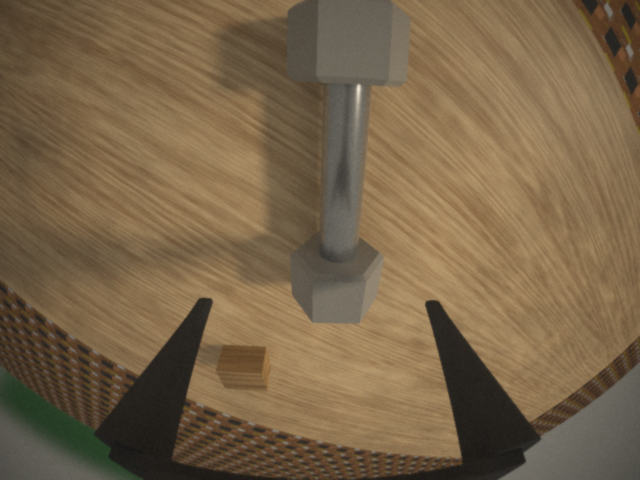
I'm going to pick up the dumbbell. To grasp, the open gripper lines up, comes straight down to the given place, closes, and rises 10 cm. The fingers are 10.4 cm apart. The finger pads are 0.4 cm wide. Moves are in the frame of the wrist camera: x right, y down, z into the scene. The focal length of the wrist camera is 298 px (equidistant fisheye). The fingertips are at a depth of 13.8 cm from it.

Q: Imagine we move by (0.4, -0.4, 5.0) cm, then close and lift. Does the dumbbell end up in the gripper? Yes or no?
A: No
